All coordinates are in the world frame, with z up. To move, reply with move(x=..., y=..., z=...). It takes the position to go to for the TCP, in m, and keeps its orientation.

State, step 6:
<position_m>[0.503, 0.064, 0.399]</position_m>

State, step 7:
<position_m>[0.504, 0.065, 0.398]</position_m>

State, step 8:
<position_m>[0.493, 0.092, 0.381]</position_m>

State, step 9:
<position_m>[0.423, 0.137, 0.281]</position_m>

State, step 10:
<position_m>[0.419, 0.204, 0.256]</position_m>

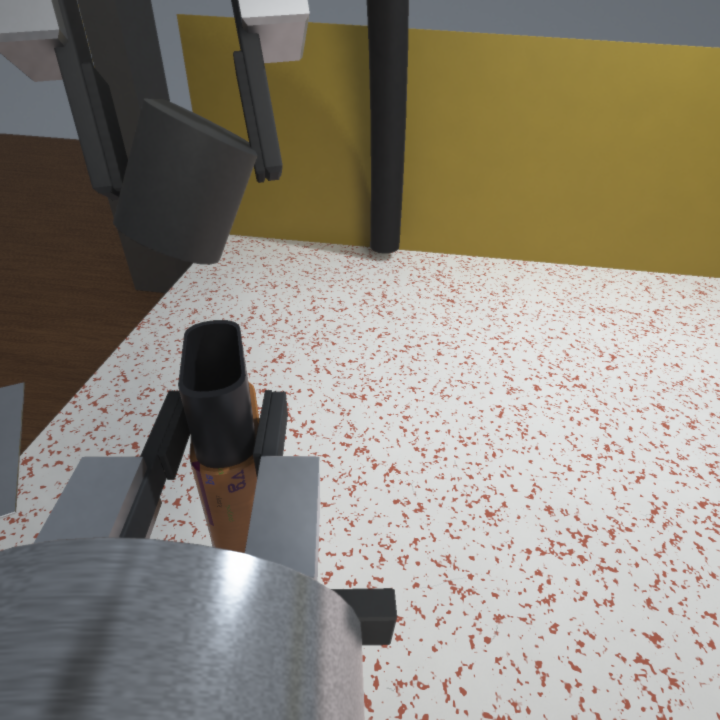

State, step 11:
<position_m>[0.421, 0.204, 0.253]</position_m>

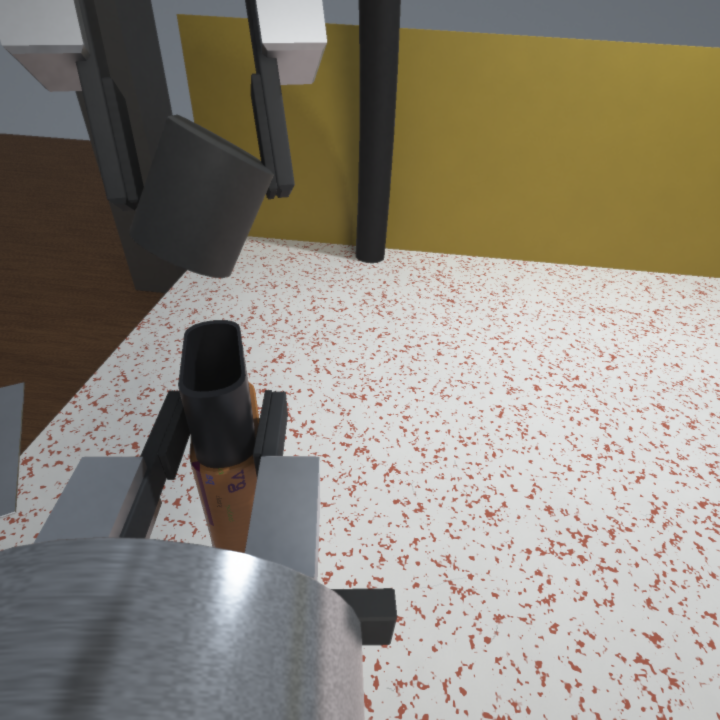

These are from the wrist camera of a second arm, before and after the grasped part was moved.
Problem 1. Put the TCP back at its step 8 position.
move(x=0.493, y=0.092, z=0.381)
